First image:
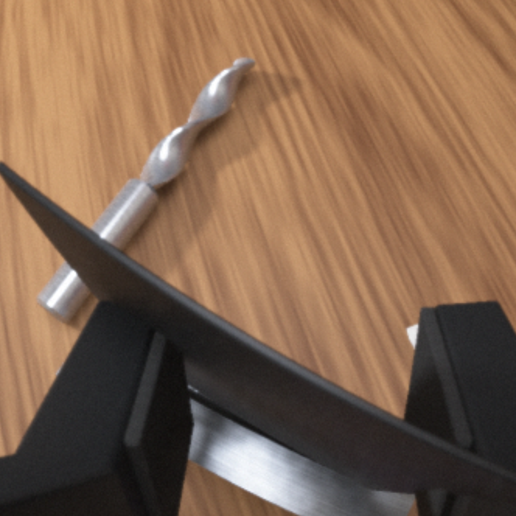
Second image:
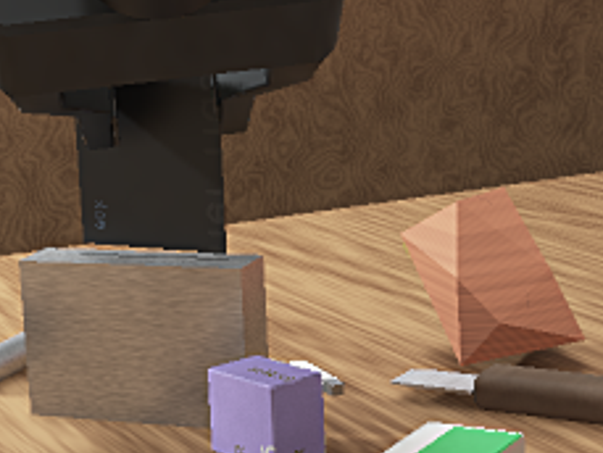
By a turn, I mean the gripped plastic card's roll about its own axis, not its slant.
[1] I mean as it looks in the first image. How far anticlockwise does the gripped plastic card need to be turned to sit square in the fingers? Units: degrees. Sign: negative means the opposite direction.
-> +30.7
